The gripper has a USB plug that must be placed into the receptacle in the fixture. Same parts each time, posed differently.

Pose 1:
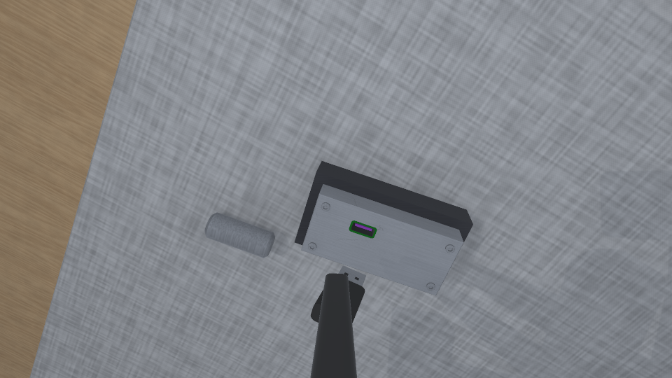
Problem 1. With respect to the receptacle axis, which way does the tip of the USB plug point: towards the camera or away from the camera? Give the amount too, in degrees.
Away, 3 deg
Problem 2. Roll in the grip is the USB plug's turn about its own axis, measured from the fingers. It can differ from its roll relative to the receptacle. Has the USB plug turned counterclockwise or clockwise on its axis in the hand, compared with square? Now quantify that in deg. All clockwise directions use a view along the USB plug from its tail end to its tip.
Clockwise, 13 deg
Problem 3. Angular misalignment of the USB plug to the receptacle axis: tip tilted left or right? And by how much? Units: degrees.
Right, 10 deg
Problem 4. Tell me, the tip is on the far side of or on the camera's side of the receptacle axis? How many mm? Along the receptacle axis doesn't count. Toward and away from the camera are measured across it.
Far side, 7.3 mm
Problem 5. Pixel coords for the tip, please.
(353, 273)

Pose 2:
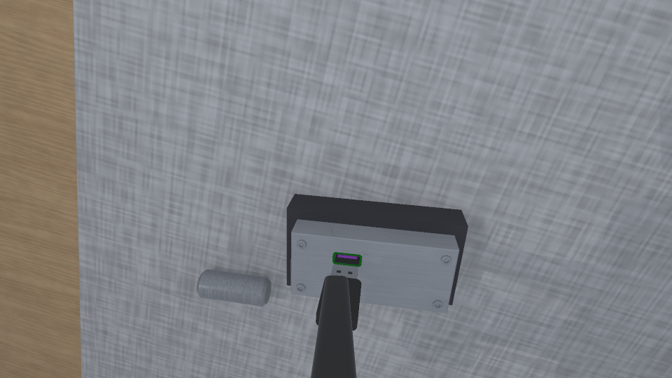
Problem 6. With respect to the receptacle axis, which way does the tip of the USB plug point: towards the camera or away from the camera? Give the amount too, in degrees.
0 deg
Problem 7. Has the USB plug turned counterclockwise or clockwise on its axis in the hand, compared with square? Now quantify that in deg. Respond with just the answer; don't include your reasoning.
0 deg
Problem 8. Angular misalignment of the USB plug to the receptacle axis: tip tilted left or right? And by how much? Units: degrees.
0 deg
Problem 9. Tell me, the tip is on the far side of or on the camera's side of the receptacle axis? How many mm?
0.0 mm
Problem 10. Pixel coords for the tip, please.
(345, 269)

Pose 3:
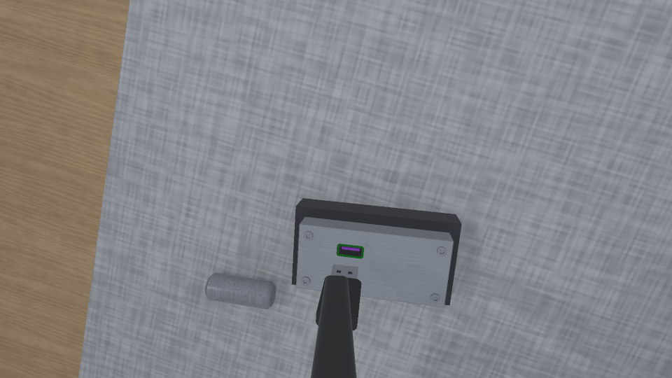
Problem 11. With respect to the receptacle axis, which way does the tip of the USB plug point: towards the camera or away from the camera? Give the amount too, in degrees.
Towards, 10 deg
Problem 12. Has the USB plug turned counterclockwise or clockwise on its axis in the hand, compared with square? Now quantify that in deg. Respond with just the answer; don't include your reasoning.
0 deg
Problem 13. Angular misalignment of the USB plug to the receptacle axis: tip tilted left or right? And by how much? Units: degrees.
Left, 3 deg
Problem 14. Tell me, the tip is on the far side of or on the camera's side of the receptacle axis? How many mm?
Camera's side, 0.1 mm
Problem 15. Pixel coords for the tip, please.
(345, 269)

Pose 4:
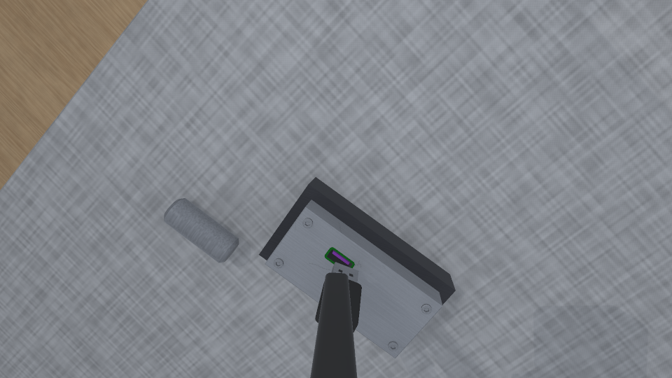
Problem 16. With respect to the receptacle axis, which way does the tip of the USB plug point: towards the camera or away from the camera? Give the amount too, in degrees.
Towards, 9 deg
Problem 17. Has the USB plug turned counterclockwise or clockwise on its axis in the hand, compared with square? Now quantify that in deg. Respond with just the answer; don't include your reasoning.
Clockwise, 17 deg
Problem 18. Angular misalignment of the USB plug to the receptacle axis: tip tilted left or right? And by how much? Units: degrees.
Left, 4 deg
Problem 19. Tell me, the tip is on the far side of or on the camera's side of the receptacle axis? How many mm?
Far side, 2.2 mm
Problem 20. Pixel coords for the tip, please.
(345, 269)

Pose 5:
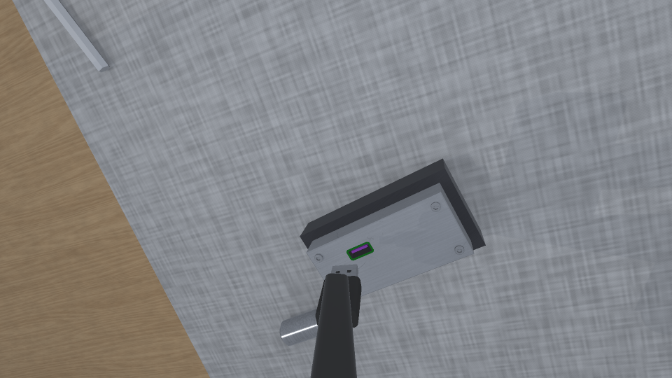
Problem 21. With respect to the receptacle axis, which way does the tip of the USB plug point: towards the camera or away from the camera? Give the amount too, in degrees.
Towards, 1 deg
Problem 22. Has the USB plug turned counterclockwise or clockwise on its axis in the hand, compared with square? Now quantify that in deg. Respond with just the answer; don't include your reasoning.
Counterclockwise, 13 deg
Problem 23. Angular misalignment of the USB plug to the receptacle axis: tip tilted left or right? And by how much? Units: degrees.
Left, 5 deg
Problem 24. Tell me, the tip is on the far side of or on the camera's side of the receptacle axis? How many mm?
Camera's side, 3.6 mm
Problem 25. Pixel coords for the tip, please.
(345, 268)

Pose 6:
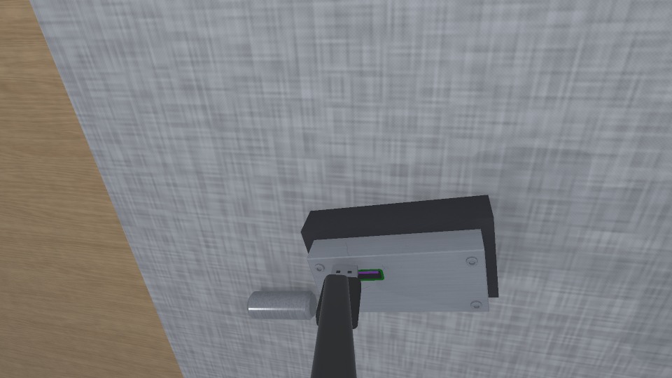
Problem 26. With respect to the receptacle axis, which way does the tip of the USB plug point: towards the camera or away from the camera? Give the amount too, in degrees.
Away, 10 deg
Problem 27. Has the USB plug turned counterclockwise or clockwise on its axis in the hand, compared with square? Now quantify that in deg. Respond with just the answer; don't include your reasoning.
Counterclockwise, 6 deg
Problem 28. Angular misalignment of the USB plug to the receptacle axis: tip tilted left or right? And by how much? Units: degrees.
Left, 3 deg
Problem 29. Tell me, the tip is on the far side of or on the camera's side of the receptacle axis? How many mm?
Camera's side, 1.1 mm
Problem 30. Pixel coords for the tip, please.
(345, 268)

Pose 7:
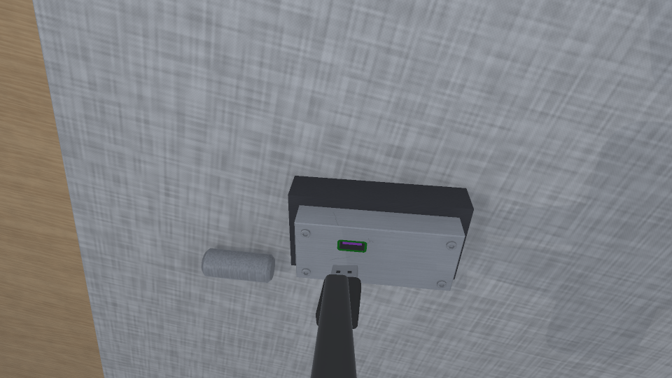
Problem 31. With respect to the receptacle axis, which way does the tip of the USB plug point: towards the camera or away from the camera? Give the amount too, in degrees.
Away, 10 deg
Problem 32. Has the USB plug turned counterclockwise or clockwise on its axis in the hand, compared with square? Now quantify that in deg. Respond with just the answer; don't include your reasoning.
Counterclockwise, 7 deg
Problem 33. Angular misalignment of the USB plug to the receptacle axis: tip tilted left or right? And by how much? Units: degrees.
Right, 2 deg
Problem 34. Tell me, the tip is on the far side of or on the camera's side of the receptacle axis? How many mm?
Far side, 4.7 mm
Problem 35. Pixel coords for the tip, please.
(345, 268)

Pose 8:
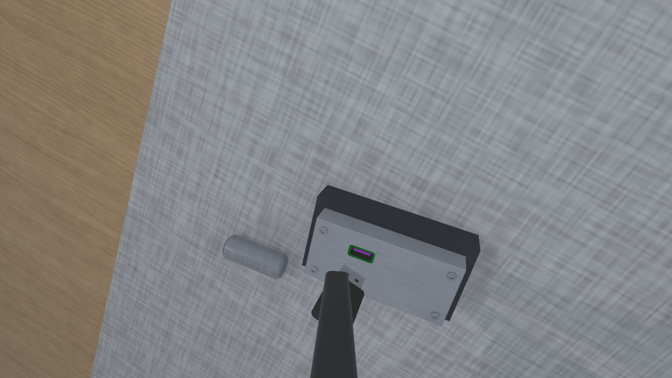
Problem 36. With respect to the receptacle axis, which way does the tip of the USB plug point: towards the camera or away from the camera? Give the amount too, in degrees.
Away, 2 deg
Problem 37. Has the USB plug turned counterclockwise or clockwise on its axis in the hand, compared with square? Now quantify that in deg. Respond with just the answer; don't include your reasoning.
Clockwise, 26 deg
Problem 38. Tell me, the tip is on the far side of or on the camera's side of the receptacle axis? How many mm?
Camera's side, 3.2 mm
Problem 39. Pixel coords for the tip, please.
(352, 274)
